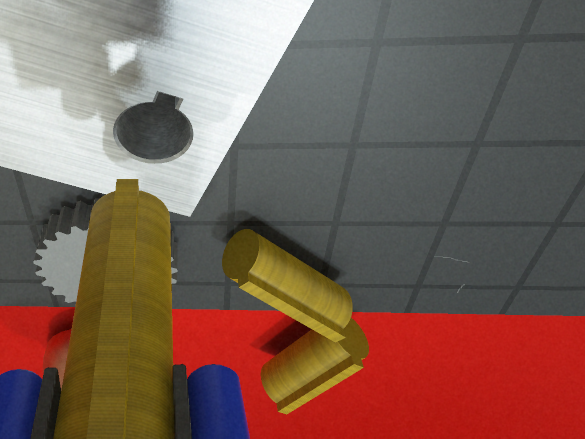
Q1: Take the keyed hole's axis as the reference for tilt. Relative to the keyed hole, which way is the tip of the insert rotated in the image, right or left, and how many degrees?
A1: Left, 1.6 degrees

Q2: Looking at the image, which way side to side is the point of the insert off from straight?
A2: Left

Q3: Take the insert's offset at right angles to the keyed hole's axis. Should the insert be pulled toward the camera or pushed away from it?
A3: pulled

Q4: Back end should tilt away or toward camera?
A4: away

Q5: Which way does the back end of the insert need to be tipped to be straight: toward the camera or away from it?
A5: The back end needs to be tipped away from the camera.

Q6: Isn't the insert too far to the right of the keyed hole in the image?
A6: No

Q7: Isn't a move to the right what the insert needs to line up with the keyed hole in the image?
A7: Yes

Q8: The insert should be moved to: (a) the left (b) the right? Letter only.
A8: b

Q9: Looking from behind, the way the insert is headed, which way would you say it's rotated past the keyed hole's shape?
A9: Counterclockwise.
